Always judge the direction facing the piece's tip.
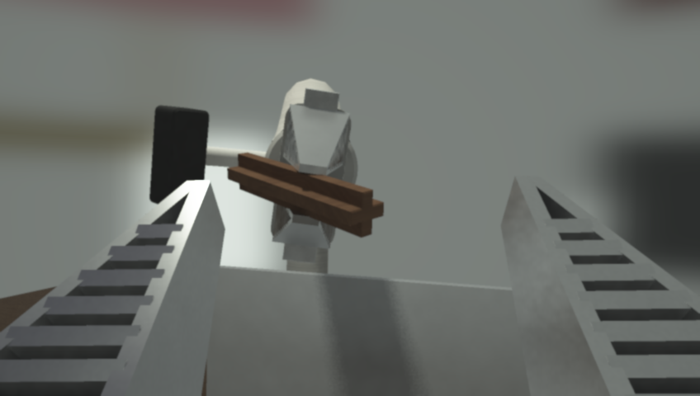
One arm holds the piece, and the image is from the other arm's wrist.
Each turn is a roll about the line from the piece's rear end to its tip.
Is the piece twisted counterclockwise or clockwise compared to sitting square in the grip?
Counterclockwise

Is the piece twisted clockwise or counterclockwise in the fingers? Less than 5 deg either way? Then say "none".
Counterclockwise
